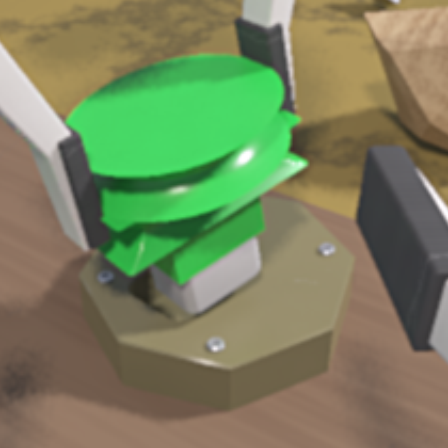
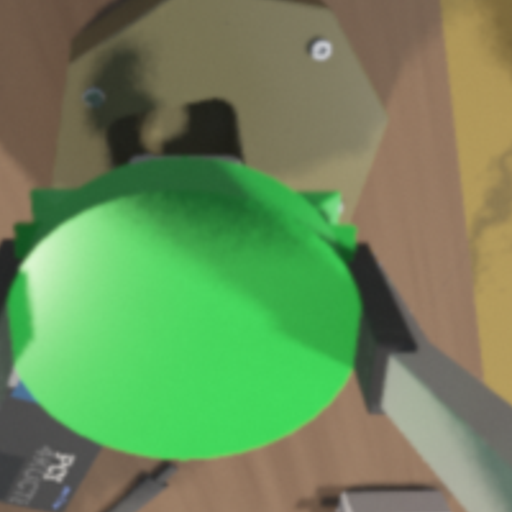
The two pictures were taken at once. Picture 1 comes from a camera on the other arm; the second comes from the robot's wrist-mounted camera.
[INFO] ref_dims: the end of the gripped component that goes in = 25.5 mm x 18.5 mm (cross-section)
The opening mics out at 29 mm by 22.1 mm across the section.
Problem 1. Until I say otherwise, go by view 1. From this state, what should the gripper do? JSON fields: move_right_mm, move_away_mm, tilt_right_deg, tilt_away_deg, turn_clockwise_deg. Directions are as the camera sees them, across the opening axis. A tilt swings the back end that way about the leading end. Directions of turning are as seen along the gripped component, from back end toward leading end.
{"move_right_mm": -6.0, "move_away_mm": 5.3, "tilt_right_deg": 9, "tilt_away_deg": 0, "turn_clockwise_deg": -11}
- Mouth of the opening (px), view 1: (187, 279)
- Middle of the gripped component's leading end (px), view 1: (208, 279)
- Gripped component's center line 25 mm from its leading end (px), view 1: (193, 207)
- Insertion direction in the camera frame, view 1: [0.09, 0.87, 0.48]
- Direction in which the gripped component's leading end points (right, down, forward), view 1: [0.24, 0.86, 0.46]
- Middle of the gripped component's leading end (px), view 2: (185, 191)
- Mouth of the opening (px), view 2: (176, 152)
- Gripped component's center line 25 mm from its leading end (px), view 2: (184, 245)
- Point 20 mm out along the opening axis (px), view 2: (186, 196)
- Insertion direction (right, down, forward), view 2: [-0.12, -0.50, 0.86]
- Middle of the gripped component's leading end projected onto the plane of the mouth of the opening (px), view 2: (183, 182)
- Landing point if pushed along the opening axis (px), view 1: (208, 291)
